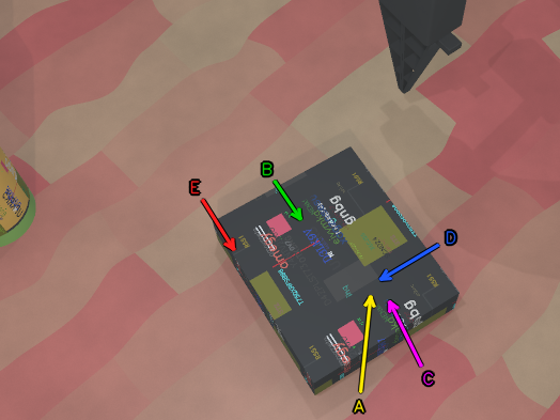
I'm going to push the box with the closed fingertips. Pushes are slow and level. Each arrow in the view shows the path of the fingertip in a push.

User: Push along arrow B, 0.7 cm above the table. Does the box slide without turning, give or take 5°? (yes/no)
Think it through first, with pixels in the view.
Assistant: The push goes from (275, 181) to (300, 218).
In the view, it goes mostly down.
The center of mass is at (333, 265).
The push's line passes through the center of mass.
Pushing down, through the center of mass, slides it with almost no turn.
Answer: yes
